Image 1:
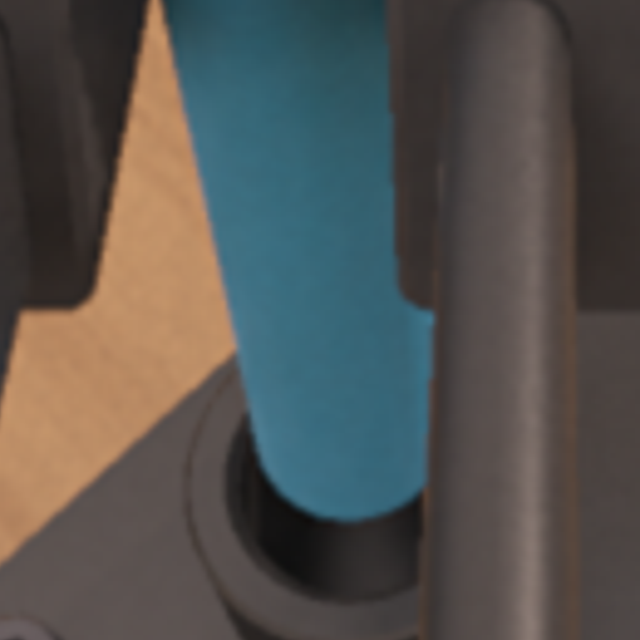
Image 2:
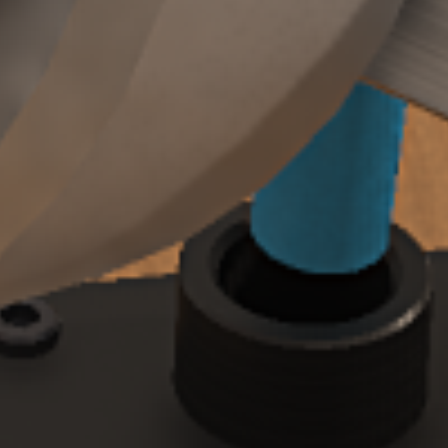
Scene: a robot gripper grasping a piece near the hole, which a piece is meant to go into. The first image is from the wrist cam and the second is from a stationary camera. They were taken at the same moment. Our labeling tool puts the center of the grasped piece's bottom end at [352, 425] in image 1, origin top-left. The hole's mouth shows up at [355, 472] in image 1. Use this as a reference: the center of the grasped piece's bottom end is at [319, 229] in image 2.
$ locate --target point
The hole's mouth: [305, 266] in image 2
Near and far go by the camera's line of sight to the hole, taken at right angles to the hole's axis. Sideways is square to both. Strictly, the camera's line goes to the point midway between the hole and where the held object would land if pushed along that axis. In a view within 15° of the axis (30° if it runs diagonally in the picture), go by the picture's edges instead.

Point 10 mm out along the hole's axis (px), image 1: [329, 399]
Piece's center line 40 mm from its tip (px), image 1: [298, 55]
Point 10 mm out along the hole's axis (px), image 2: [310, 153]
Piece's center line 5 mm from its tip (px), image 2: [326, 174]
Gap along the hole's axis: 2.4 mm
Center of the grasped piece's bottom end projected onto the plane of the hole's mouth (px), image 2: [318, 256]
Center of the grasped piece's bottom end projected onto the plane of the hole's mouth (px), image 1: [358, 442]
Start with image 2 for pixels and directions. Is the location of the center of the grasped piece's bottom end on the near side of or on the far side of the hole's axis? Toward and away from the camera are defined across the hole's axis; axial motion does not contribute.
Far side
